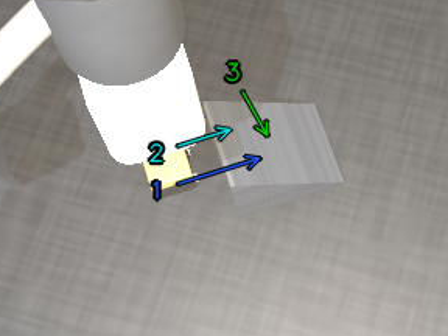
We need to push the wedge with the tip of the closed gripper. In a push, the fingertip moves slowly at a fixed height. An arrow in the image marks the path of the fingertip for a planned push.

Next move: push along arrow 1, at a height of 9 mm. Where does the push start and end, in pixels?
From (177, 184) to (259, 158)

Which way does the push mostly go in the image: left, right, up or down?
right

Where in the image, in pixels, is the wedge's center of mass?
(260, 154)

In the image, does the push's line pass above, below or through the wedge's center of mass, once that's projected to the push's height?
Through it

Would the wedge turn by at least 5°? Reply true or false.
false
